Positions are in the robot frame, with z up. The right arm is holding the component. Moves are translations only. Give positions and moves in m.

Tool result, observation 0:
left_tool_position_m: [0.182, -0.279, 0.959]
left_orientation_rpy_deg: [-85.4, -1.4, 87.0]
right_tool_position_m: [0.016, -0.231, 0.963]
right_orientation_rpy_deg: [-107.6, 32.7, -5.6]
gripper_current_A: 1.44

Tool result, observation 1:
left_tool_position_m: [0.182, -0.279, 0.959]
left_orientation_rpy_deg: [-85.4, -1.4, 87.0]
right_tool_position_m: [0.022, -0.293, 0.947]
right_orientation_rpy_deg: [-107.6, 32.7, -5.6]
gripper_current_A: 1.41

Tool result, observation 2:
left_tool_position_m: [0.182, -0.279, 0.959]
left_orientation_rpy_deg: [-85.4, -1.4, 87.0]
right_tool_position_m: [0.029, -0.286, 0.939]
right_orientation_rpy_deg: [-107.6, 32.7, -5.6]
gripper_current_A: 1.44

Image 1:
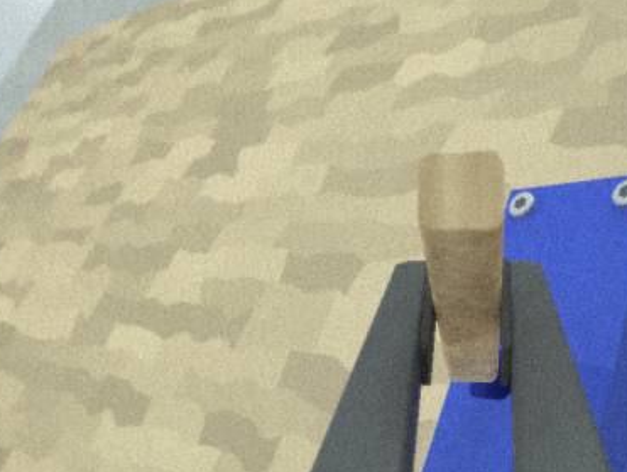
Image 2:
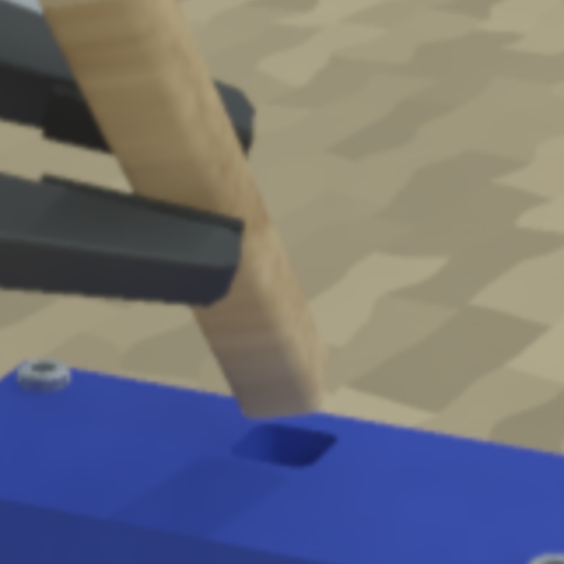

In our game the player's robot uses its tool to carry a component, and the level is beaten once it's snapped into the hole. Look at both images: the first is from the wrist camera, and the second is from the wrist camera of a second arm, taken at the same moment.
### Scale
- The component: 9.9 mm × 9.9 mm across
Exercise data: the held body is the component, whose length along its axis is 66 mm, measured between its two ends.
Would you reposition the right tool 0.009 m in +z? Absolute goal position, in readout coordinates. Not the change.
[0.029, -0.286, 0.948]

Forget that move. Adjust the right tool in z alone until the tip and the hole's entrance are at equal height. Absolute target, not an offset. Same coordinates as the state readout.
[0.029, -0.286, 0.931]
